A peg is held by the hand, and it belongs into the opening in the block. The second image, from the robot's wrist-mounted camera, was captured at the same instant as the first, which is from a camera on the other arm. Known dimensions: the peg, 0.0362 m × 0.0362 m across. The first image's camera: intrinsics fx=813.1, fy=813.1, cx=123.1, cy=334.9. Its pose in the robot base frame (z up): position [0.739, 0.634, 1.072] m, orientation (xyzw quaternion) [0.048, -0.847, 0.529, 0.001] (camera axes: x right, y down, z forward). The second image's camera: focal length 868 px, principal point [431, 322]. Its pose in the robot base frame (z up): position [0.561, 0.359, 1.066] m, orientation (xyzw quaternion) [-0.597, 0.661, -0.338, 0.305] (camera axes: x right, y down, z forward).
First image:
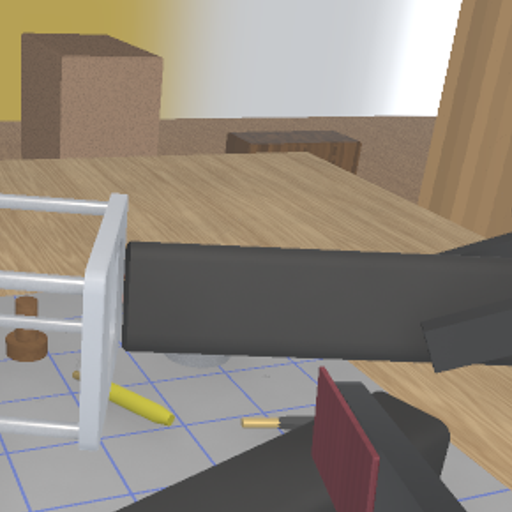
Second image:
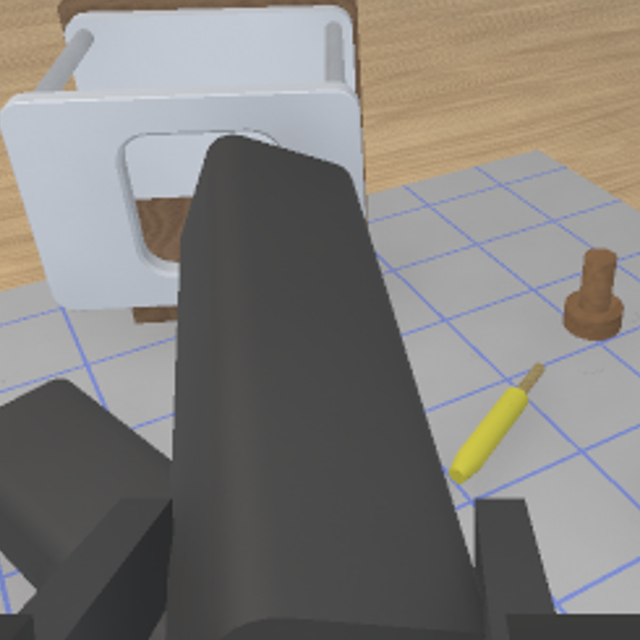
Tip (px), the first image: [125, 296]
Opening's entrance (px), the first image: [115, 308]
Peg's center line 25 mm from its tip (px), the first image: [198, 299]
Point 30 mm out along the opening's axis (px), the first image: [207, 315]
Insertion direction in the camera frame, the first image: [-1.00, -0.08, 0.05]
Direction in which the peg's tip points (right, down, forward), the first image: [-1.00, -0.04, -0.05]
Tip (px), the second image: [267, 214]
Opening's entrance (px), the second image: [209, 206]
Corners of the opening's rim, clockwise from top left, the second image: [114, 138], [278, 131], [293, 267], [145, 275]
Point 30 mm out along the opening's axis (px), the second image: [194, 271]
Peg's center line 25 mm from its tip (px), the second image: [273, 267]
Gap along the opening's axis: 2.5 mm
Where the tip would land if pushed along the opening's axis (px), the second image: [267, 209]
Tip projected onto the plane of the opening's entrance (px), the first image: [118, 295]
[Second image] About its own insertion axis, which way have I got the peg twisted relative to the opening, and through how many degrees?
Clockwise, through 24 degrees.
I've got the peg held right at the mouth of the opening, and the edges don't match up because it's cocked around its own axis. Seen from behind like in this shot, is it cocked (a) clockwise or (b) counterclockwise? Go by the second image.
a
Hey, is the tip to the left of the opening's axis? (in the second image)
No
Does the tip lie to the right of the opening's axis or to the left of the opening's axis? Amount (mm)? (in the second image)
14.0 mm right
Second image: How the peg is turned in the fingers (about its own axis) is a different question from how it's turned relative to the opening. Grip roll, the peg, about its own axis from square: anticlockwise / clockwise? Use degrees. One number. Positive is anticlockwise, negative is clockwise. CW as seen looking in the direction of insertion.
-24
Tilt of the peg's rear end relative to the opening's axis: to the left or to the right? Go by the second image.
Right
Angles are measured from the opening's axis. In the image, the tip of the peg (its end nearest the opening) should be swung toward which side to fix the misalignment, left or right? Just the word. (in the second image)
right
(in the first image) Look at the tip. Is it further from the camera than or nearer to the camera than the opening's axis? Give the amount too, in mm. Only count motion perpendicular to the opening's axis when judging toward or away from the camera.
13.5 mm further
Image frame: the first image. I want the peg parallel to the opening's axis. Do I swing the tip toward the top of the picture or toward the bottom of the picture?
Up
